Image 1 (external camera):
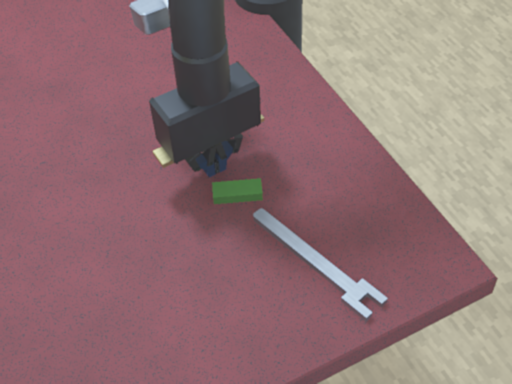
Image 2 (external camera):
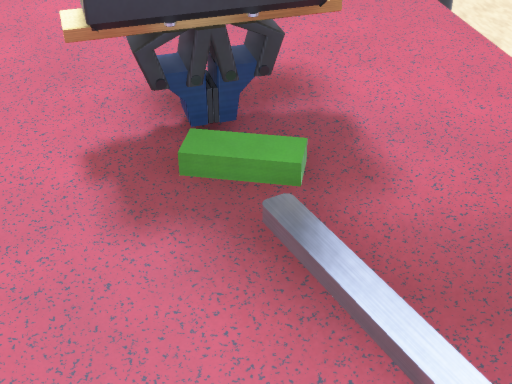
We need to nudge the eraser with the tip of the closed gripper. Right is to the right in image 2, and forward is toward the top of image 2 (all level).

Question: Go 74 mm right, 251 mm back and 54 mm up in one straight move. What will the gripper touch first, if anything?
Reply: The eraser
